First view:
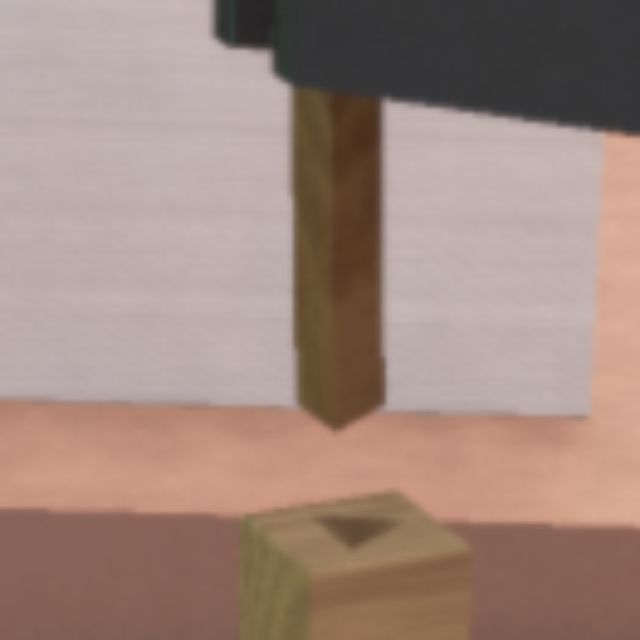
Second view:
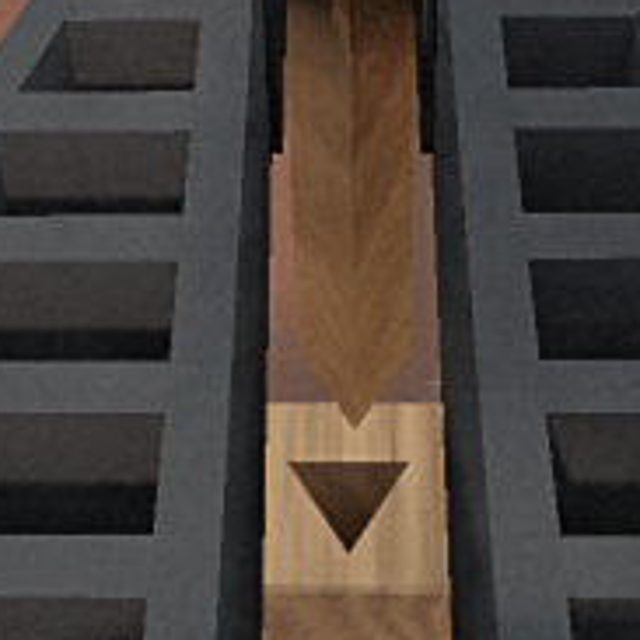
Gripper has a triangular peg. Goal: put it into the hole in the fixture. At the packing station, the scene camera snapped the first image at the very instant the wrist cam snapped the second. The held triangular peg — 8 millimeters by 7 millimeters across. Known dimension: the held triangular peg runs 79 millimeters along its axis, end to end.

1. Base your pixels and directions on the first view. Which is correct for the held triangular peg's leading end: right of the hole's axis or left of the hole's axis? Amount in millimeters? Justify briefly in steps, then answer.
Lower end at (338, 416), hole at (356, 528)
Gap along the axis ≈ 10.8 mm
Pushed straight in, it lands at (336, 529)
Its miss has a component of 19.6 px left
Scale that way ≈ 11.11 px/mm
Offset = 19.6 / 11.11 = 1.8 mm
=> 1.8 mm left
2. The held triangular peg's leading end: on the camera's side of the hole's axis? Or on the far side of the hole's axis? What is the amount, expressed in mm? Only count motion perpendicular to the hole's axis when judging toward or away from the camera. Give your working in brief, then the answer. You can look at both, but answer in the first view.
The first view: lower end at (338, 416), hole at (356, 528)
The second view: lower end at (354, 379), hole at (348, 491)
Let g be the gap along the axis, d the offset away from the first view's camera, and s the offset to the right in the first view
s ≈ -1.8 mm
In the first view it looks 9.9 mm out along the axis: 0.93 g + 0.38 d = 9.9
In the second view it looks 0.5 mm across the axis (right is positive): 0.89 d - 0.45 s = 0.5
Solving: g = 10.8 mm, d = -0.3 mm
=> 0.3 mm to the camera's side
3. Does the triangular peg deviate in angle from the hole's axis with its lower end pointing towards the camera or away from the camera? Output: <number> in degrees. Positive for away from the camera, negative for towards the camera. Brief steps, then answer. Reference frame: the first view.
If it were straight, the triangular peg would be seen about 69° from end-on
It's seen about 69° from end-on
Its back end leans 69 - 69 = 0°
=> 0
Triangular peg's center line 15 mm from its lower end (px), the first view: (336, 255)
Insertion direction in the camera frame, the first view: [-0.06, 0.89, 0.45]
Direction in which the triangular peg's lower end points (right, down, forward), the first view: [-0.04, 0.89, 0.46]
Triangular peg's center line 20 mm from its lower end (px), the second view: (352, 175)
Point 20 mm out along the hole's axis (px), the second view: (345, 313)
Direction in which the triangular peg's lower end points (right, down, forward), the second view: [0.04, 0.78, 0.63]
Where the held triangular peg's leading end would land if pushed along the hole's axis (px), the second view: (355, 471)
